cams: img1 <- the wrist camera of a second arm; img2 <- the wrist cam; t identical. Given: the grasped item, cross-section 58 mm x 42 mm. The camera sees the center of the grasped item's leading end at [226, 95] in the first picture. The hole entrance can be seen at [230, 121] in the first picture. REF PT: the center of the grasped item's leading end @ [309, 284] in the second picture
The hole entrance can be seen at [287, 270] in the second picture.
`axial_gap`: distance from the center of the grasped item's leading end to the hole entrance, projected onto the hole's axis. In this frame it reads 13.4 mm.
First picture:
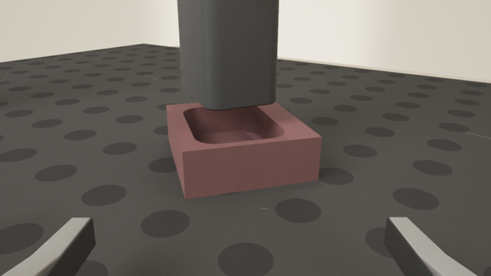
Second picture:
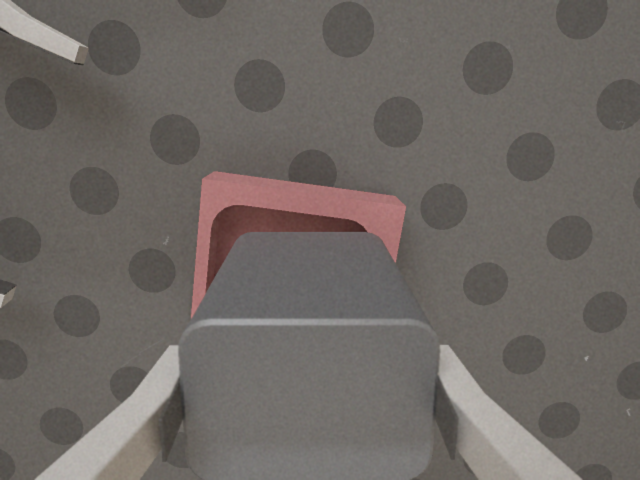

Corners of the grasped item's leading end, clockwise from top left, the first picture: [181, 88], [239, 82], [278, 103], [209, 112]
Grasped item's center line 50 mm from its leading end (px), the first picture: [225, 6]
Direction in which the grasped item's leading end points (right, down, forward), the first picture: [-0.01, 0.93, 0.36]
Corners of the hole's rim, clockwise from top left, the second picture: [213, 201], [375, 222], [356, 334], [203, 316]
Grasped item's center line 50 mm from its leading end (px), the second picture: [309, 342]
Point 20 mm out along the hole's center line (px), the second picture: [285, 287]
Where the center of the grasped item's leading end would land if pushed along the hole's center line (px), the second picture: [309, 273]
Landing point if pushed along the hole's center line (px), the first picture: [226, 116]

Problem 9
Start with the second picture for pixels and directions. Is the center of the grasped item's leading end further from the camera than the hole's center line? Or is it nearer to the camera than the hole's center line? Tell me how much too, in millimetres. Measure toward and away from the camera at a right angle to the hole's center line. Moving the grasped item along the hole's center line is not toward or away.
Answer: Further, 0.6 mm

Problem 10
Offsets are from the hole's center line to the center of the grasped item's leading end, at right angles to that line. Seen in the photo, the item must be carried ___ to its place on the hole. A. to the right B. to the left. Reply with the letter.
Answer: B

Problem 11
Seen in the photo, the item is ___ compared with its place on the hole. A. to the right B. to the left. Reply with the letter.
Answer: A

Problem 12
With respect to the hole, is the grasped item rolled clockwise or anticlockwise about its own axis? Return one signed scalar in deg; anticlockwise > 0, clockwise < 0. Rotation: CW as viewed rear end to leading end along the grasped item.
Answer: 8

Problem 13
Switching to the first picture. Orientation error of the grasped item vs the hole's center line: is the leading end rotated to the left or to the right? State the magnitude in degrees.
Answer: 0°
